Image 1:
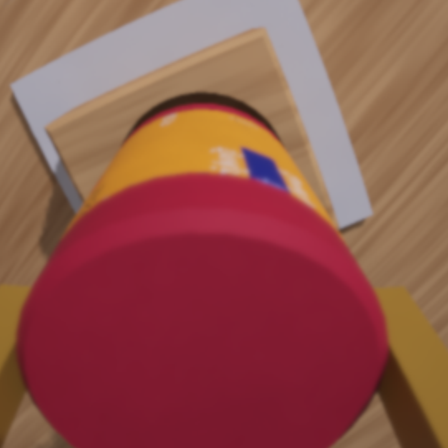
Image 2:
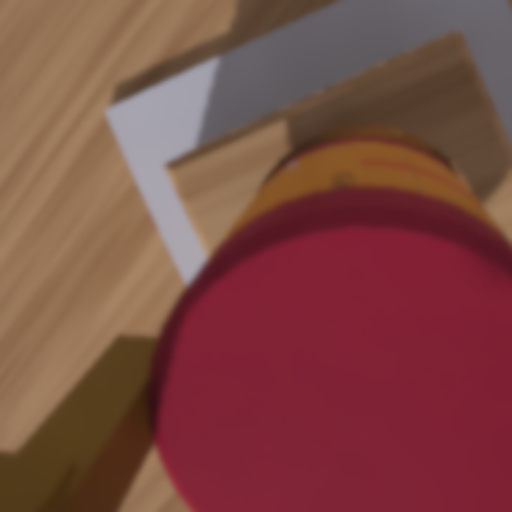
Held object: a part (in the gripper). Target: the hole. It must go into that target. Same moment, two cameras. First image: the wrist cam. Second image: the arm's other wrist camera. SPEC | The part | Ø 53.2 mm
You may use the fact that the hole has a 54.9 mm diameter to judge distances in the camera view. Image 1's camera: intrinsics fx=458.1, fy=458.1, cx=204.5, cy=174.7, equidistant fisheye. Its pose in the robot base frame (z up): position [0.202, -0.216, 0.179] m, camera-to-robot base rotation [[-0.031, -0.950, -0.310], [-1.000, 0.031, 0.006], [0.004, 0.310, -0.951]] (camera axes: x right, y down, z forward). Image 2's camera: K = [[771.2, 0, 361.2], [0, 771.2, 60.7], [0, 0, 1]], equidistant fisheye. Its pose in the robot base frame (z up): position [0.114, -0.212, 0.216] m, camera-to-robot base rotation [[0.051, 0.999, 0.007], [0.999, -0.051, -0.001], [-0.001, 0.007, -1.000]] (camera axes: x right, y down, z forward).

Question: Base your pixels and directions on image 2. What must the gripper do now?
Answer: It's lined up and straight, so guide it straight in.
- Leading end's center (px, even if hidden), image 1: x=202, y=196
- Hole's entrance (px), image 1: x=202, y=178
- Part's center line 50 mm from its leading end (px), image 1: x=202, y=292
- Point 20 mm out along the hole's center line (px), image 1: x=202, y=202
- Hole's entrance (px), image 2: x=364, y=243
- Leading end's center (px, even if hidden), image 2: x=365, y=260
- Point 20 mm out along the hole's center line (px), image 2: x=365, y=266
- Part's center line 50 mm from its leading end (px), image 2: x=365, y=347
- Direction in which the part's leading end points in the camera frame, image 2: [0.00, -0.01, 1.00]
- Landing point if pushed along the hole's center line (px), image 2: x=364, y=243
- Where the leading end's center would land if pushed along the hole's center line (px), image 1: x=202, y=178
